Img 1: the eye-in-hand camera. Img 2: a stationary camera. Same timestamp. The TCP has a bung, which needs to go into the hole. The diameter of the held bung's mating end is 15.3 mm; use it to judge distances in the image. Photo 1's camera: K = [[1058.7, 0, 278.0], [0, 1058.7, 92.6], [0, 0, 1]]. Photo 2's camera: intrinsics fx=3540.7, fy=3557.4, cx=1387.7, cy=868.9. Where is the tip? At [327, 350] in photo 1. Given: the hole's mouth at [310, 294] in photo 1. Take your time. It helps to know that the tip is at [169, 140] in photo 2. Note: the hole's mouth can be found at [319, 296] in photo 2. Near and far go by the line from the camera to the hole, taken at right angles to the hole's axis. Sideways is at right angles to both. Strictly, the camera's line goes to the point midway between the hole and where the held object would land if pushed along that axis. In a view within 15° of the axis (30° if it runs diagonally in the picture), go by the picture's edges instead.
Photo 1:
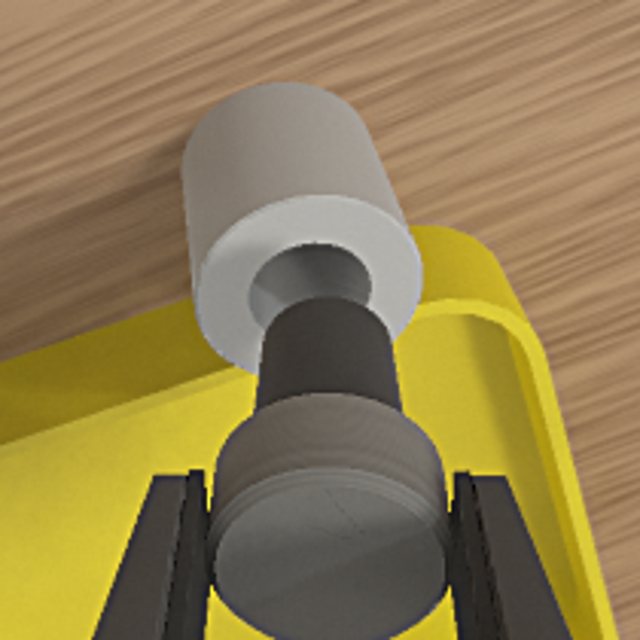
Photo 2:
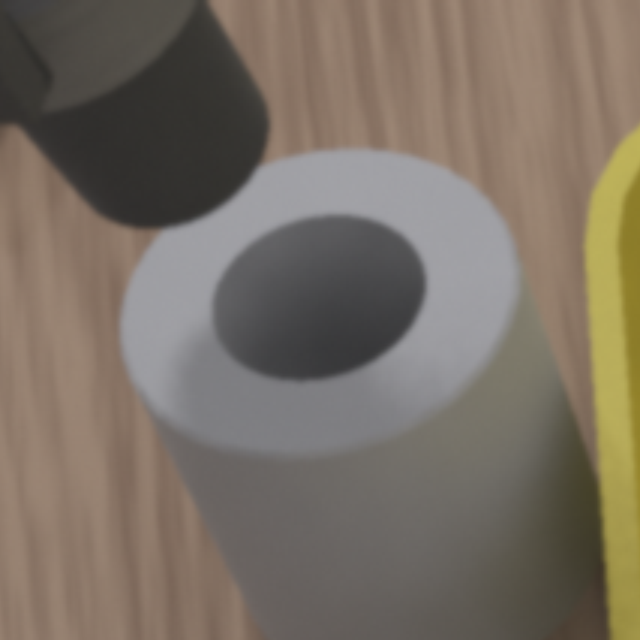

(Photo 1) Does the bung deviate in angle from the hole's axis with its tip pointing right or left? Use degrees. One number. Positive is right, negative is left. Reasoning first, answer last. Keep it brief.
Tip at [327, 350]
20 mm back along its center line: [328, 491]
If it were straight, that would be at [364, 497]
The difference has a component of 33.2 px left
At about 10.89 px/mm, that's 33.2 / 10.89 = 3.0 mm
Its rear end leans asin(3.0 / 20) = 9° that way, so its tip points right
=> +9
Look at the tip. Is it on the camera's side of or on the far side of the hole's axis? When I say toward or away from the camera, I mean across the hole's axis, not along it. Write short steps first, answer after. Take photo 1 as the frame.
Photo 1: tip at [327, 350], hole at [310, 294]
Photo 2: tip at [169, 140], hole at [319, 296]
Let g be the gap along the axis, d the offset away from photo 1's camera, and s the offset to the right in photo 1
s ≈ 0.3 mm
In photo 1 it looks 6.3 mm out along the axis: 0.64 g + 0.77 d = 6.3
In photo 2 it looks 13.1 mm out along the axis: 0.68 g - 0.27 d + 0.68 s = 13.1
Solving: g = 16.7 mm, d = -5.7 mm
=> camera's side
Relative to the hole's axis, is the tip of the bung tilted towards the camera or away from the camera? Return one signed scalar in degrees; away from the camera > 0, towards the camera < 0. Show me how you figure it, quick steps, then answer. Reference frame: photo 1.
Tip at [327, 350]
20 mm back along its center line: [328, 491]
If it were straight, that would be at [364, 497]
The difference has a component of 12.3 px towards the camera
At about 7.55 px/mm, that's 12.3 / 7.55 = 1.6 mm
Its rear end leans asin(1.6 / 20) = 5° that way, so its tip points away from the camera
=> +5
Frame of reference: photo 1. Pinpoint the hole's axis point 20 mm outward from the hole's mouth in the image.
[339, 410]
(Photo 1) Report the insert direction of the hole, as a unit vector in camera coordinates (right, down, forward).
[-0.13, -0.46, 0.88]
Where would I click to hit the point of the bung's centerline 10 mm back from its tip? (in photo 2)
[107, 56]
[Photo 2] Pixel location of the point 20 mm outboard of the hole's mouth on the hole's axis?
[236, 104]
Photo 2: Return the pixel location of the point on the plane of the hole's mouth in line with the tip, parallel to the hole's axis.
[241, 298]
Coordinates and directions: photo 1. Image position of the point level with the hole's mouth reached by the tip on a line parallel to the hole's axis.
[303, 258]
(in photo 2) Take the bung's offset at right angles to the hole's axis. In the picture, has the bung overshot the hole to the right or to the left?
It has overshot to the left.
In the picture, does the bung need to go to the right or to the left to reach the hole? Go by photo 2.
It needs to go to the right.
